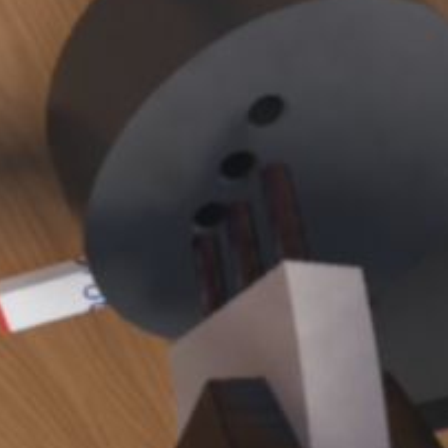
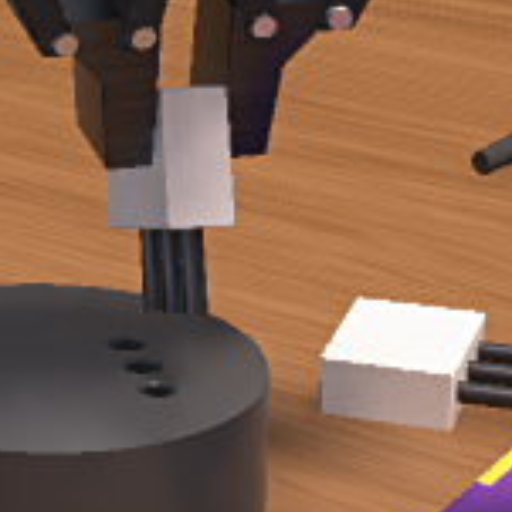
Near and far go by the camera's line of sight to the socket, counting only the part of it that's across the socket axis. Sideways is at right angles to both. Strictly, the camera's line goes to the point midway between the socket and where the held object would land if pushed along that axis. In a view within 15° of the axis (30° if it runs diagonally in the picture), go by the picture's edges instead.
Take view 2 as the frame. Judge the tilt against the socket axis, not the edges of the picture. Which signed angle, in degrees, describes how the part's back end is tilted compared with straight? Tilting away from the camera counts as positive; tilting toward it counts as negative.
+19°
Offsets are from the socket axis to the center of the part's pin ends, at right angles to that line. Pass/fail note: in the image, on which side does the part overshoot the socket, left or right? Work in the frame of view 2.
Right
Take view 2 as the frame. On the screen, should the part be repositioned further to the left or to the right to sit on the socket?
It should be repositioned further to the left.
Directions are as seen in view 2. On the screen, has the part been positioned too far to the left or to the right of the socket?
It has been positioned too far to the right.
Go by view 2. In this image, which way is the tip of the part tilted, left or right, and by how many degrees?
Right, 4 degrees
